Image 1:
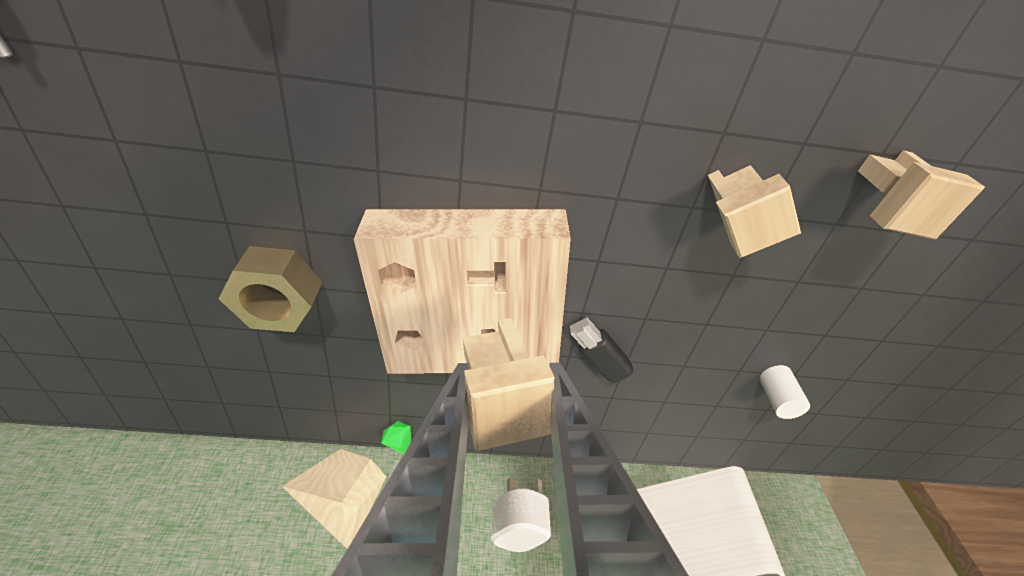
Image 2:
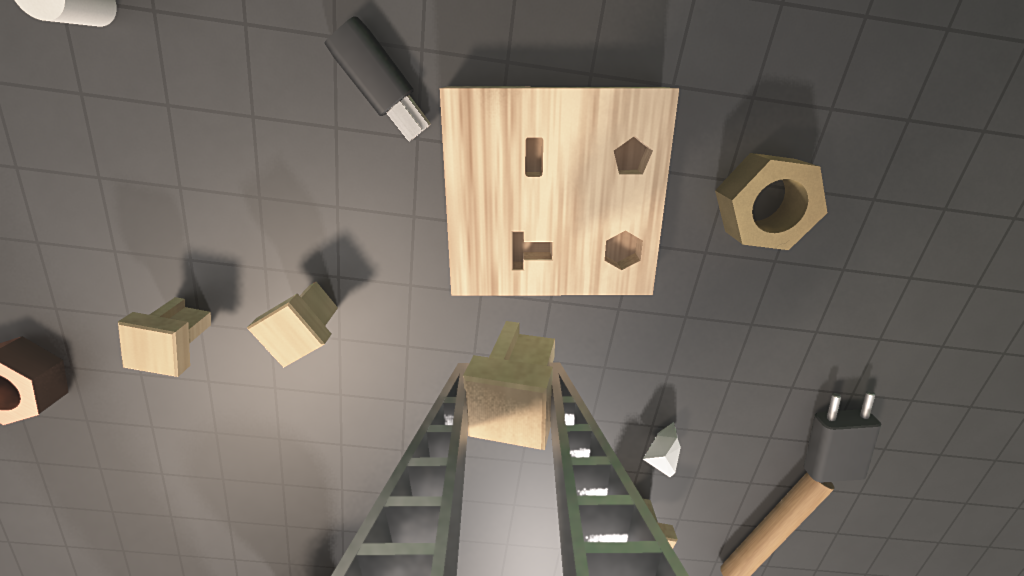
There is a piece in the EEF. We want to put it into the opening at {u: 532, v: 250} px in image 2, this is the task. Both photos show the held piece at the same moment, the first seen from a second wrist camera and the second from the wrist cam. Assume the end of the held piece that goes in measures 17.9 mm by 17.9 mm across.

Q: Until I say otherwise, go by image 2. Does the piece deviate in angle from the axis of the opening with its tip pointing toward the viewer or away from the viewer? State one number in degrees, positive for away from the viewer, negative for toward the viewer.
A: -5

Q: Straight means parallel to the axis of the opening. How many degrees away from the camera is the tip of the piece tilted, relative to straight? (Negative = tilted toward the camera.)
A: -5°

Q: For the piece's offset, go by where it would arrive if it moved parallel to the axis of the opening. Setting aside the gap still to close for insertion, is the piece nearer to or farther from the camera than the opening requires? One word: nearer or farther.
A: farther

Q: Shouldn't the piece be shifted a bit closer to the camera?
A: Yes

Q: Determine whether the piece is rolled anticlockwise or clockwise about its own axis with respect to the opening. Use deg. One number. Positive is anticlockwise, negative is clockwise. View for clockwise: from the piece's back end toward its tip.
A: 0

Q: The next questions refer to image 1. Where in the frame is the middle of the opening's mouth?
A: (486, 278)

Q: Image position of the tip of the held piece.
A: (487, 341)

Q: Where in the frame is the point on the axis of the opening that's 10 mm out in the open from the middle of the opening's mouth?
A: (485, 292)

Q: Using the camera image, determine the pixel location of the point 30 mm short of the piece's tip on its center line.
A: (508, 400)

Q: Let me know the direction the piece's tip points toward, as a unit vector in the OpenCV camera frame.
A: [-0.26, -0.54, 0.80]

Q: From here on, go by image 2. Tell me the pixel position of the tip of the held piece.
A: (530, 343)

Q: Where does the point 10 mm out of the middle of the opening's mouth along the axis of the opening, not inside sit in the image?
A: (533, 258)

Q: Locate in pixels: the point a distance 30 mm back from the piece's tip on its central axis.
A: (510, 399)

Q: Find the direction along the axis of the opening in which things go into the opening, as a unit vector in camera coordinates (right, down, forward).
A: [-0.01, -0.41, 0.91]

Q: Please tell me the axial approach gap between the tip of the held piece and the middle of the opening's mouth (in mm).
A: 56.0 mm

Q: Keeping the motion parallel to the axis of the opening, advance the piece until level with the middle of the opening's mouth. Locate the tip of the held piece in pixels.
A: (525, 283)

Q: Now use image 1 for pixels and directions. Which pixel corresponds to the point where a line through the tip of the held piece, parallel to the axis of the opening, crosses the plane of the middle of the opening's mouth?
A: (491, 250)
